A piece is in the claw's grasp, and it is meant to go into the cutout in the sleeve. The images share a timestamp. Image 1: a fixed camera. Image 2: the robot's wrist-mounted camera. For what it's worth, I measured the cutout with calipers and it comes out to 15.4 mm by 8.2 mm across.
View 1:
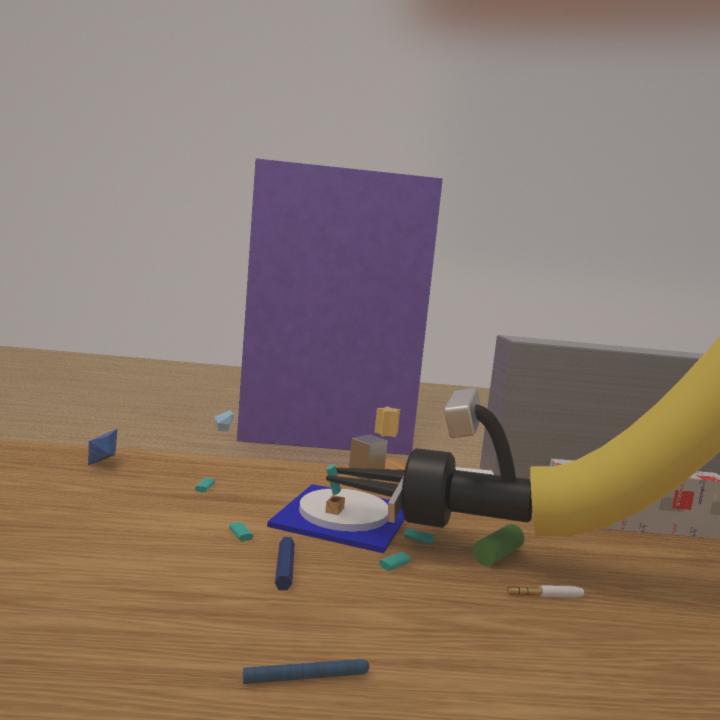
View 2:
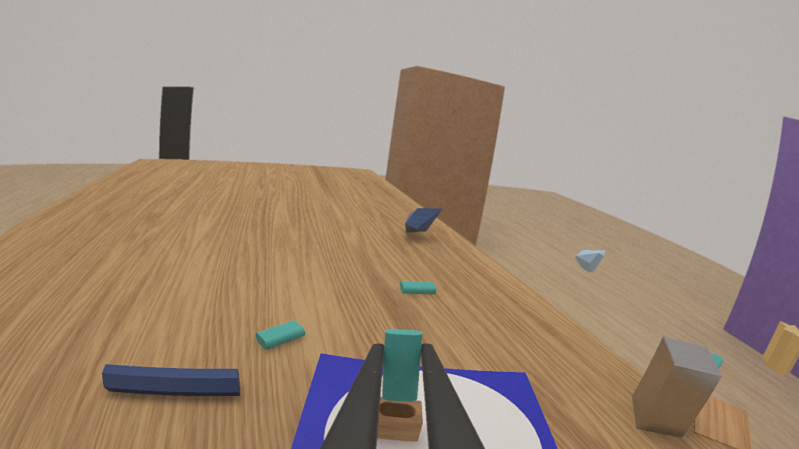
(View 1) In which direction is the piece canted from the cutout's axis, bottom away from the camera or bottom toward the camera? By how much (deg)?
Toward, 1°
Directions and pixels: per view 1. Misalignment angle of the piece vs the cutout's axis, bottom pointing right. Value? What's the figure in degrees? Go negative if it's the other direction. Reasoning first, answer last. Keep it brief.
Bottom at [337, 492]
20 mm back along its center line: [332, 474]
If it were straight, that would be at [338, 473]
The difference has a component of 6.3 px left
At about 0.98 px/mm, that's 6.3 / 0.98 = 6.4 mm
Its top leans asin(6.4 / 20) = 19° that way, so its bottom points right
Answer: 19
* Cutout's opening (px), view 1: [335, 499]
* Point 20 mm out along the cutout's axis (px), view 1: [337, 480]
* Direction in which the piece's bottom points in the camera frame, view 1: [0.23, 0.96, 0.13]
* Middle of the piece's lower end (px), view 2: [399, 397]
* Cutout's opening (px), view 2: [396, 409]
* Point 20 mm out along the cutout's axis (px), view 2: [403, 374]
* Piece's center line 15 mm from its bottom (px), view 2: [401, 363]
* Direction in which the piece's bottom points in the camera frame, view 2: [-0.06, 1.00, -0.03]
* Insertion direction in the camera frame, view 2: [-0.14, 0.95, 0.29]
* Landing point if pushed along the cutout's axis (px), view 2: [397, 410]
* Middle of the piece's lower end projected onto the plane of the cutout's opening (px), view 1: [336, 499]
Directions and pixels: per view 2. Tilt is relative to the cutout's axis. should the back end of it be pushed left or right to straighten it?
right
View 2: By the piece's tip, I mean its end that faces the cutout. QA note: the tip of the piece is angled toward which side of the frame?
Right
